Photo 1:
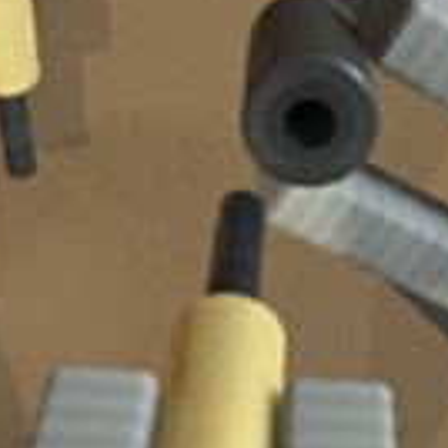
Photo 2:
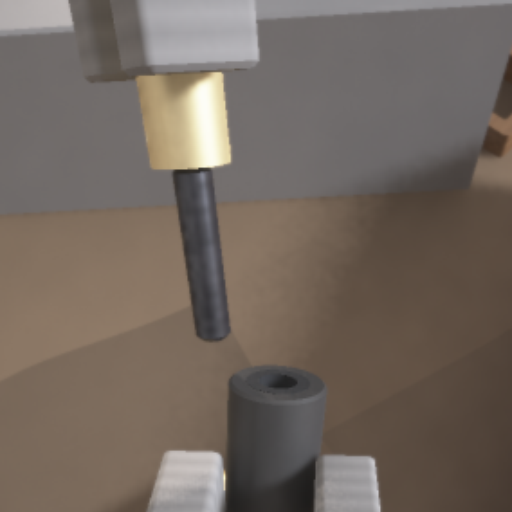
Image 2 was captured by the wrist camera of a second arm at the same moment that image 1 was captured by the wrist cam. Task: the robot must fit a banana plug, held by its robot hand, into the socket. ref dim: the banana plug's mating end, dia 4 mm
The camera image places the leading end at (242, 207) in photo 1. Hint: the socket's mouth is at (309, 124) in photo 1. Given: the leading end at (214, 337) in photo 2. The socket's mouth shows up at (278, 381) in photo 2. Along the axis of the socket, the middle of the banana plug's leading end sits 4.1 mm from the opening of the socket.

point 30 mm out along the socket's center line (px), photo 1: (318, 289)
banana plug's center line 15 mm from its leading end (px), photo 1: (230, 315)
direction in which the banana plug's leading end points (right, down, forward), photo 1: [0.03, -0.64, 0.77]
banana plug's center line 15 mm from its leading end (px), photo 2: (195, 196)
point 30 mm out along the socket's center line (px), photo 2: (299, 77)
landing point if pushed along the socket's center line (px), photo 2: (213, 371)
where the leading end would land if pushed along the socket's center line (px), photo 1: (244, 188)
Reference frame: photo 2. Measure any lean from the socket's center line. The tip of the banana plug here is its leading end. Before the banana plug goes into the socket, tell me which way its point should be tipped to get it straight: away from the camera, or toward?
Toward
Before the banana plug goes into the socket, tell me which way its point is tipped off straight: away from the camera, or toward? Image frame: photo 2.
Away
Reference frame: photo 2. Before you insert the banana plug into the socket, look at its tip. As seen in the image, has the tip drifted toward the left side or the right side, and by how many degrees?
The right side, 8 degrees
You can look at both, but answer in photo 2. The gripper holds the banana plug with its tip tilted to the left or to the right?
The tip is tilted to the right.
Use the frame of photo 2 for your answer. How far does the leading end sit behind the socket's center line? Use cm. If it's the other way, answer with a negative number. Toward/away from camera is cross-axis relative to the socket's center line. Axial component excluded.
0.2
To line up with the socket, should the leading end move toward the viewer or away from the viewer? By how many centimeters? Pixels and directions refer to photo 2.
toward, 0.2 cm
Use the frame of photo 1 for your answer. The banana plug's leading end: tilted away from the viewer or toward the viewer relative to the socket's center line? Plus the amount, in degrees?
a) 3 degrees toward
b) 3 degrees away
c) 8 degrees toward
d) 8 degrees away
c
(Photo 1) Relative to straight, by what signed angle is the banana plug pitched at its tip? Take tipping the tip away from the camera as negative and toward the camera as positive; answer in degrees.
+8°
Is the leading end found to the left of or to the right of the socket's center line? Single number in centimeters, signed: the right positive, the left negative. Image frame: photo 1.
-0.5
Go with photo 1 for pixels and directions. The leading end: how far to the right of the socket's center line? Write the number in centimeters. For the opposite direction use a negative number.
-0.5
